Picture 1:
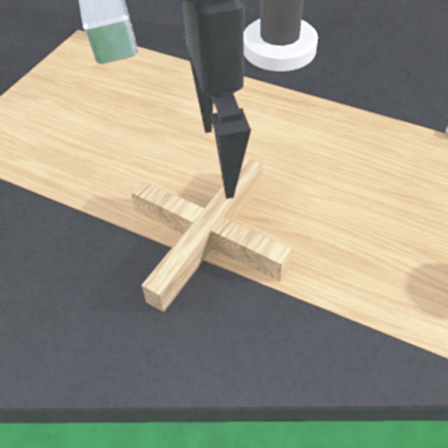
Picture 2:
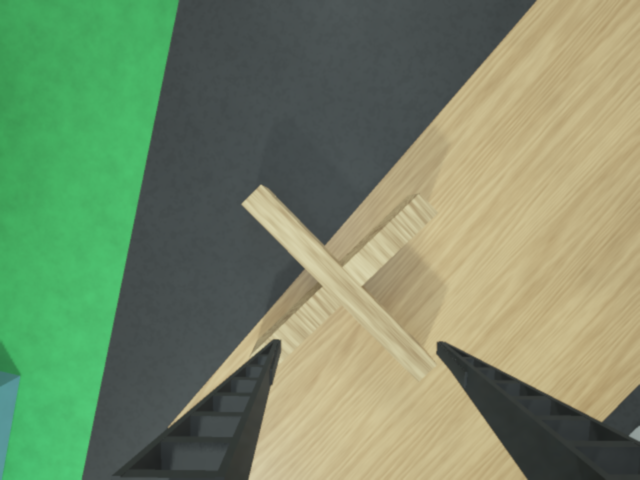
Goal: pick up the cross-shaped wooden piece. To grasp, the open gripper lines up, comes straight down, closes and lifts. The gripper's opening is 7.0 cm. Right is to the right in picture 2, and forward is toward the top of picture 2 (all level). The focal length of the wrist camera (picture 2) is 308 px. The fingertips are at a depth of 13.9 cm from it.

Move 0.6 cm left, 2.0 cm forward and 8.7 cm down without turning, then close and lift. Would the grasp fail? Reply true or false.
false
